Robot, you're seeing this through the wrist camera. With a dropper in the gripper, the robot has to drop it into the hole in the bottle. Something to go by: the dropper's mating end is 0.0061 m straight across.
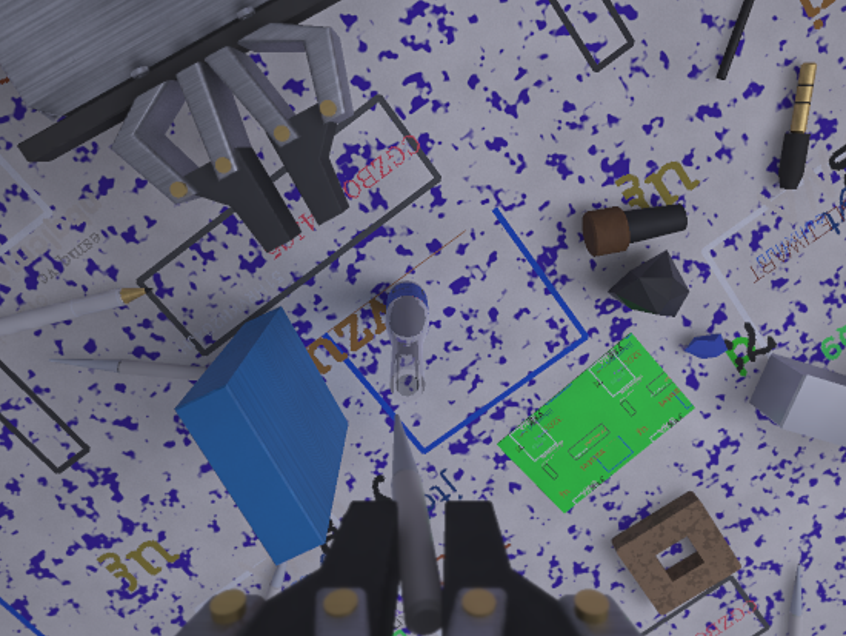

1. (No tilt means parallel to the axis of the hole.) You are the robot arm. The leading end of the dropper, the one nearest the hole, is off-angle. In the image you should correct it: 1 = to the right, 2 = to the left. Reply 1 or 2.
1
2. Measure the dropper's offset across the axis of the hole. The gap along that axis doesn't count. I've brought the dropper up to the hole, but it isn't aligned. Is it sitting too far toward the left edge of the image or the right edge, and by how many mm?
The left edge, 2.8 mm
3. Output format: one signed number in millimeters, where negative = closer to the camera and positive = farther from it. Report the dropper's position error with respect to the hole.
-5.4
